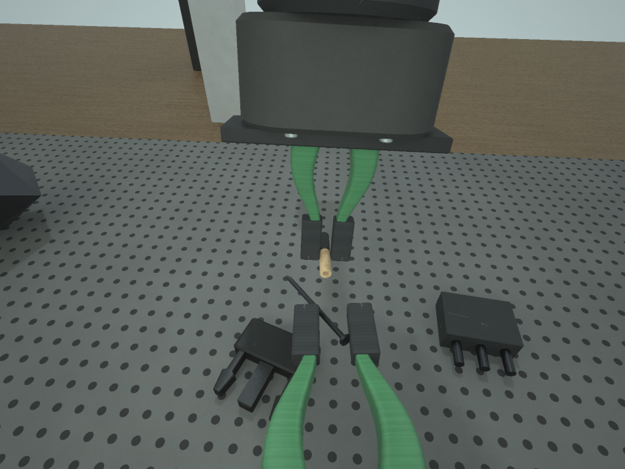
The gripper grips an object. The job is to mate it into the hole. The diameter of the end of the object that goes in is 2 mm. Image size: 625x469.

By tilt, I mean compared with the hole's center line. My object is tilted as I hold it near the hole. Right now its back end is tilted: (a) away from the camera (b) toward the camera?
b

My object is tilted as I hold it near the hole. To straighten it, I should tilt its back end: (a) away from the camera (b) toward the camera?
a

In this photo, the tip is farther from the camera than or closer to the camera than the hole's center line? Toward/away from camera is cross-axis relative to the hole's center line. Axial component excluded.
Closer

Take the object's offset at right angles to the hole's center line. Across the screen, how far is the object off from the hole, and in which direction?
17.7 mm to the left

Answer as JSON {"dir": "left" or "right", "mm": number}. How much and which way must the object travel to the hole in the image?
{"dir": "right", "mm": 17.7}

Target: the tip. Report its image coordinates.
(286,275)

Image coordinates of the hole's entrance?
(325,273)

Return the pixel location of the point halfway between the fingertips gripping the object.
(332,309)

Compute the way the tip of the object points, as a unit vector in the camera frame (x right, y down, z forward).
[-0.54, -0.45, 0.71]

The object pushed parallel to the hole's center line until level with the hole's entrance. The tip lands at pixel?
(287,268)

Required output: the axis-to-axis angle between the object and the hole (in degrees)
33 degrees
